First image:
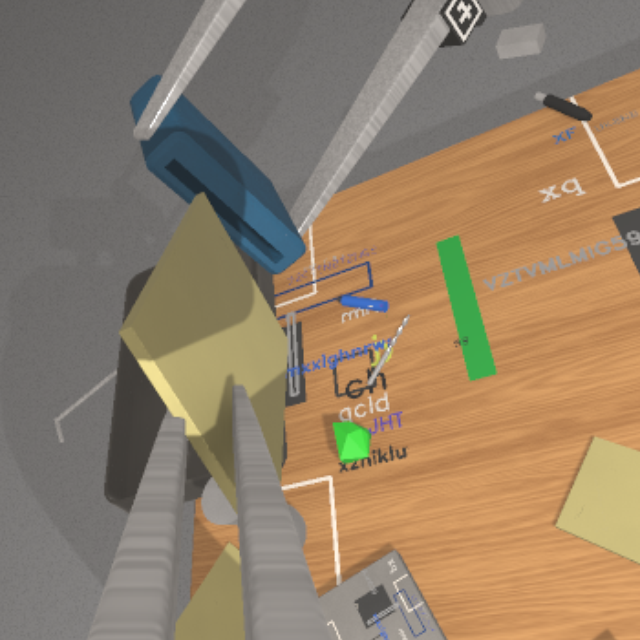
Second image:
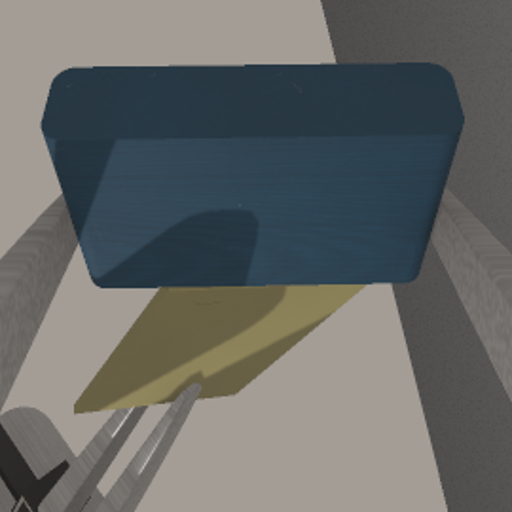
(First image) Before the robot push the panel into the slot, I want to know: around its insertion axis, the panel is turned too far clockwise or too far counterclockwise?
Too far clockwise
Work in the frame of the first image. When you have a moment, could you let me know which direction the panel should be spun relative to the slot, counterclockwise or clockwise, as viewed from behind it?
Counterclockwise
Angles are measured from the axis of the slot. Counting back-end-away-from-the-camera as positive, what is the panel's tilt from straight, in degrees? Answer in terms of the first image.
-20.7 degrees
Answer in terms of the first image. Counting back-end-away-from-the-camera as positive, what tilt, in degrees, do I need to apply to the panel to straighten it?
20.7 degrees
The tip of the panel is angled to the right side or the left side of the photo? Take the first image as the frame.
It is angled to the right side.
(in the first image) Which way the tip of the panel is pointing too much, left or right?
It points too much to the right.
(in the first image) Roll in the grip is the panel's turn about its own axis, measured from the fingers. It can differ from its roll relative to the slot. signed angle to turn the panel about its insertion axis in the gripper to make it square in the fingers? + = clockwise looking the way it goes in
+29.8°
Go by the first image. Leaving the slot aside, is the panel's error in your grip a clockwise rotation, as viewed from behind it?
No
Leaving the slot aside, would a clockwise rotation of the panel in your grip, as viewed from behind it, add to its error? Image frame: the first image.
No
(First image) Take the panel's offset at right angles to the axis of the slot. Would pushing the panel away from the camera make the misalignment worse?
Yes
